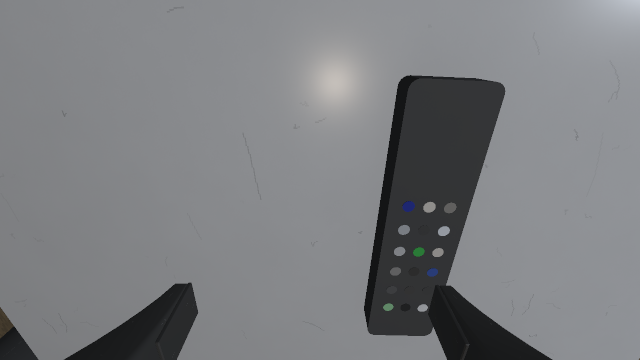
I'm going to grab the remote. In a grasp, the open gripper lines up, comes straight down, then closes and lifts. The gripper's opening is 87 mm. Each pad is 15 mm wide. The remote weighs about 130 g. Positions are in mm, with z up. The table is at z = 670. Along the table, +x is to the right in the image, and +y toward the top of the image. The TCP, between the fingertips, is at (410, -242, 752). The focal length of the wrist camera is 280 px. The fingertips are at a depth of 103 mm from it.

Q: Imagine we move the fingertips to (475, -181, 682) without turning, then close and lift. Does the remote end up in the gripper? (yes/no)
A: yes

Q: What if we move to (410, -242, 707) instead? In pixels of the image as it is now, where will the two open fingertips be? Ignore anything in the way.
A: (229, 227) and (399, 229)

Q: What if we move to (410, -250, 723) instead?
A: (223, 260) and (405, 262)
